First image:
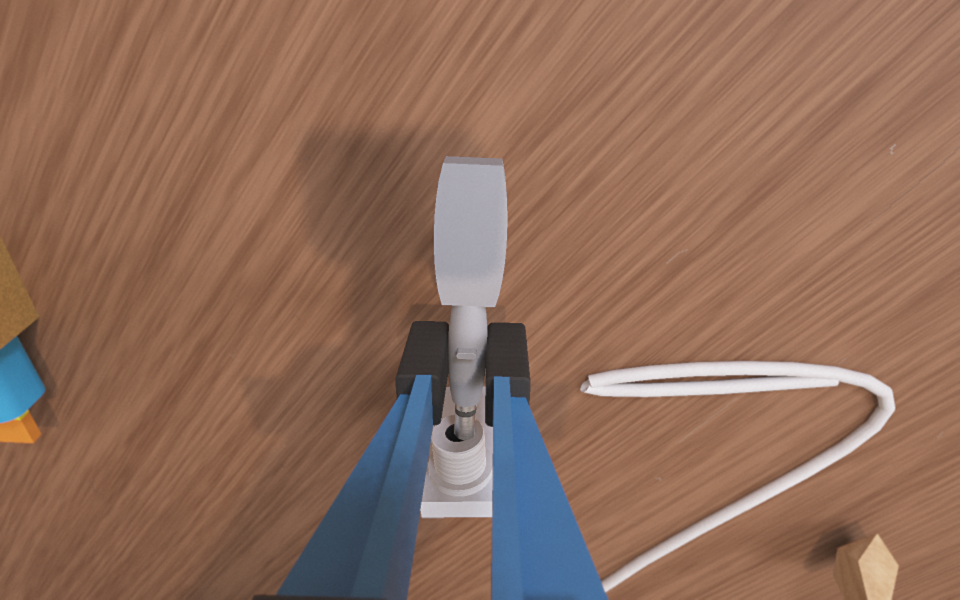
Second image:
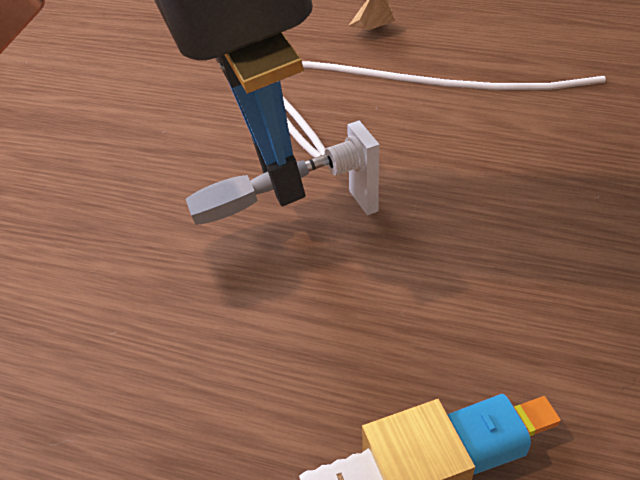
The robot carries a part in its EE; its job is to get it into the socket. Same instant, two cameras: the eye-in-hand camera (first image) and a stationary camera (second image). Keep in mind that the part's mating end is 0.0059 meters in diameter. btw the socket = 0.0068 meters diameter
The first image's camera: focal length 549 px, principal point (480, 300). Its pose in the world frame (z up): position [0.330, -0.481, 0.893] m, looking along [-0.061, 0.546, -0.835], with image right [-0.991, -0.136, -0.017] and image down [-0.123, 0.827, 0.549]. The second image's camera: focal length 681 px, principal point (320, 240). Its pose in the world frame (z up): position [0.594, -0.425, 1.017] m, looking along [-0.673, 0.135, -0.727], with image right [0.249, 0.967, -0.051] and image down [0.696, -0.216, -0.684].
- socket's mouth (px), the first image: (457, 432)
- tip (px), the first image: (464, 433)
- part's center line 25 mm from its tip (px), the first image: (467, 359)
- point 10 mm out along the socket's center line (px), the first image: (455, 407)
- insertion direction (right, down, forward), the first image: [0.04, 0.84, 0.55]
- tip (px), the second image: (327, 158)
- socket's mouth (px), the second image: (330, 162)
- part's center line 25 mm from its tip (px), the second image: (284, 175)
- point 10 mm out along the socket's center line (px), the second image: (313, 167)
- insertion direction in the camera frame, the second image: [0.91, -0.33, 0.25]
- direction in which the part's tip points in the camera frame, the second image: [0.92, -0.37, 0.11]
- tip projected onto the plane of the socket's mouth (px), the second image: (328, 158)
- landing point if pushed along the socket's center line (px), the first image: (464, 435)
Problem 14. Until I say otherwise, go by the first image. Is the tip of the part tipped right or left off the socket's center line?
left
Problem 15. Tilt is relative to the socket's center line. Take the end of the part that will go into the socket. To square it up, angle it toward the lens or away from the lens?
Away from the lens
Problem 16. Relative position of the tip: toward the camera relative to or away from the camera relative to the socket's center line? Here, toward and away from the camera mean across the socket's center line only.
toward
